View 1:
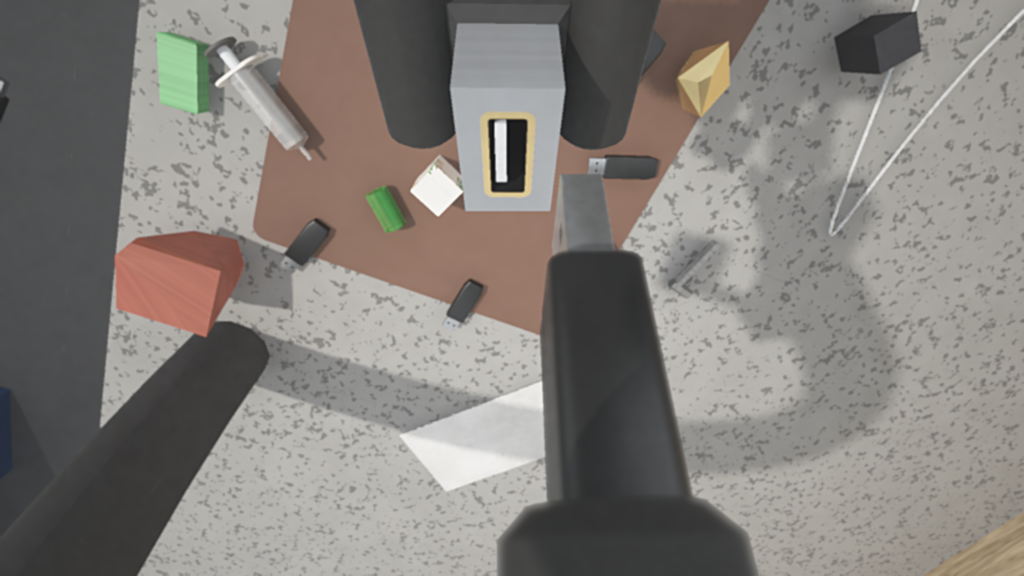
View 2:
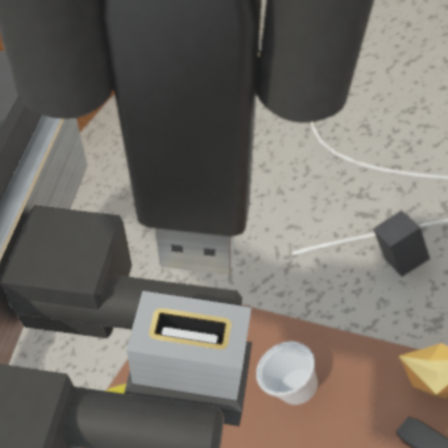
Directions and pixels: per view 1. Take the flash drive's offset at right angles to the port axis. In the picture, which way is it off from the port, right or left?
right
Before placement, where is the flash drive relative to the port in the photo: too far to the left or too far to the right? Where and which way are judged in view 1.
It's too far to the right.
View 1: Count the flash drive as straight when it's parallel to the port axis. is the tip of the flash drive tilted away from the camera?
yes
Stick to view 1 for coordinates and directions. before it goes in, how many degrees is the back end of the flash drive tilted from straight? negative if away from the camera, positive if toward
+3°
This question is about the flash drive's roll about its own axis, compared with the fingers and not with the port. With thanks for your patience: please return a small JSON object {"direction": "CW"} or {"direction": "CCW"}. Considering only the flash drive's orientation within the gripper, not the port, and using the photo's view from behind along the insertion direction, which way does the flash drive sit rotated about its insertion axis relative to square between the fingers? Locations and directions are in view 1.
{"direction": "CW"}
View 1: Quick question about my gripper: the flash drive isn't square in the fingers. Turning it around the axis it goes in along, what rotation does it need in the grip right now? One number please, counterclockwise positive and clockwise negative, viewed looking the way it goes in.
10°
